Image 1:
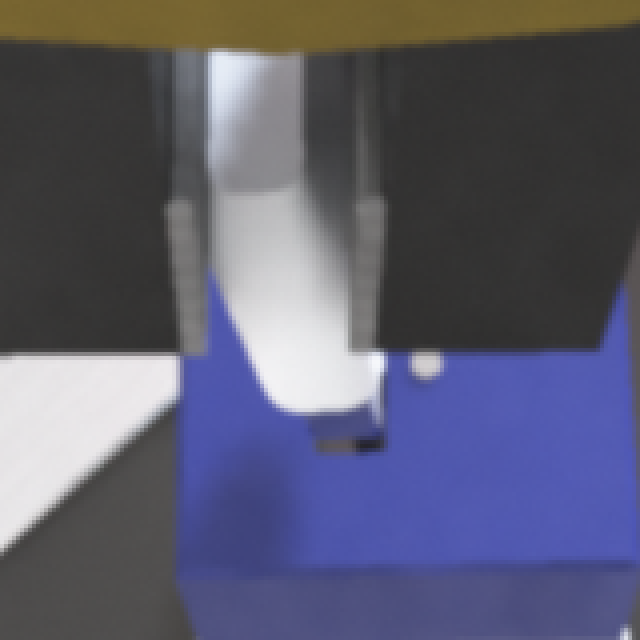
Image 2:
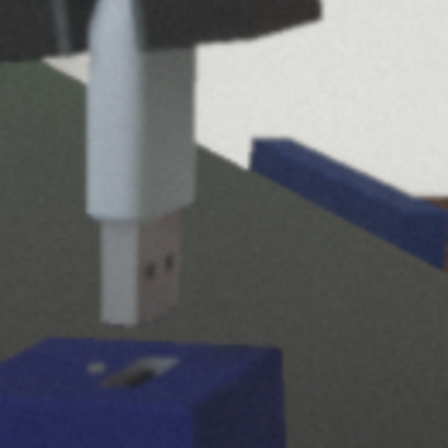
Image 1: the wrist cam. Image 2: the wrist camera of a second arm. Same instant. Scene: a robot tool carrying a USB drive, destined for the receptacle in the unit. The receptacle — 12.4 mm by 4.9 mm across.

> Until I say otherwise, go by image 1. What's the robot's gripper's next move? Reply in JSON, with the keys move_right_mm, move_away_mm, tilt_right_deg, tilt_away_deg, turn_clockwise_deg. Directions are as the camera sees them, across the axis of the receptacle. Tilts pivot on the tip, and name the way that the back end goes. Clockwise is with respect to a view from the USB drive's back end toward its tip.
{"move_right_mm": 0.1, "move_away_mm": 1.4, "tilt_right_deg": 5, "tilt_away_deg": 0, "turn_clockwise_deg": 0}
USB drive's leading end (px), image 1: (345, 352)
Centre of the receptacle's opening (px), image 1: (348, 366)
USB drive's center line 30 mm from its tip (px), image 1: (278, 157)
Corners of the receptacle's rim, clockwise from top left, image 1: (311, 283), (383, 281), (387, 452), (313, 454)
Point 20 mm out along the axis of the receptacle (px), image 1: (336, 248)
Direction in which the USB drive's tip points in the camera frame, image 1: [0.17, 0.35, 0.92]
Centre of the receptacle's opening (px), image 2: (139, 372)
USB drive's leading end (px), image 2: (140, 314)
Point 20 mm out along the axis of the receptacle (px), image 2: (127, 196)
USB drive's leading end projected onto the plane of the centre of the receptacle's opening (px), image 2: (144, 368)
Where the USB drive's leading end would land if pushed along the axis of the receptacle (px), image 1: (349, 386)
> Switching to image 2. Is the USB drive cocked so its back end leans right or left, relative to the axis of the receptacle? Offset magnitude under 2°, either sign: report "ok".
Right
